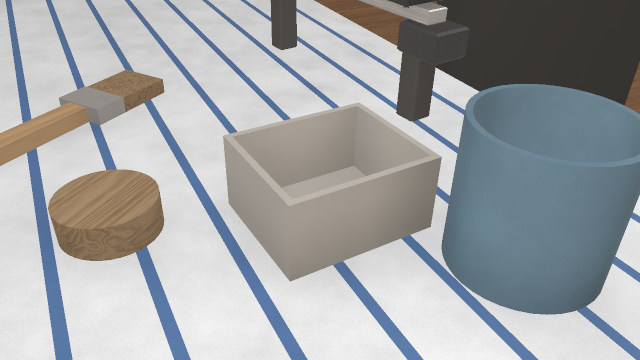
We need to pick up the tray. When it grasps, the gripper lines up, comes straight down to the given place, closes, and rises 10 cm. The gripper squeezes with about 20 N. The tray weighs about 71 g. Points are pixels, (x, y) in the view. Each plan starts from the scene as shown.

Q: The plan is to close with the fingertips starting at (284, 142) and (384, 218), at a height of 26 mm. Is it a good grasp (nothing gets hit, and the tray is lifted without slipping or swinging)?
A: Yes

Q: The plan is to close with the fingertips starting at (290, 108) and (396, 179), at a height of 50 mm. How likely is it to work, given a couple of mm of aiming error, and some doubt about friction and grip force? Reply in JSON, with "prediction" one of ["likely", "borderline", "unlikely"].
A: {"prediction": "unlikely"}

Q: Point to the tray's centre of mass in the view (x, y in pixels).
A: (328, 189)

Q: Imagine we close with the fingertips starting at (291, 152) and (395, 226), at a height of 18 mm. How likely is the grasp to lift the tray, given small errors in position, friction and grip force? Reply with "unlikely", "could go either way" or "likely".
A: likely

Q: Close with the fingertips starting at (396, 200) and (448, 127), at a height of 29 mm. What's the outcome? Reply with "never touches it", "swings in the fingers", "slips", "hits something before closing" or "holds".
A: hits something before closing

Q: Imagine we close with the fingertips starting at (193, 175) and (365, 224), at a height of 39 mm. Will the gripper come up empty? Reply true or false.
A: true

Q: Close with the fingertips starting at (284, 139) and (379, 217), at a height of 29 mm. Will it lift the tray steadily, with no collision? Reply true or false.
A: true

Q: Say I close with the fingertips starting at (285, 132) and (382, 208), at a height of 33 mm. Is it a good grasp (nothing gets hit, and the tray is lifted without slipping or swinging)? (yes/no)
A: yes

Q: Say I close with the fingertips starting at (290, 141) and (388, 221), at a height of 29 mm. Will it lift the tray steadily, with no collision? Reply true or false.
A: true

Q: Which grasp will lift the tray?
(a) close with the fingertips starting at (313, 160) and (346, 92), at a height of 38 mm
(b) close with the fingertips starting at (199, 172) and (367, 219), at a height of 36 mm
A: (a)
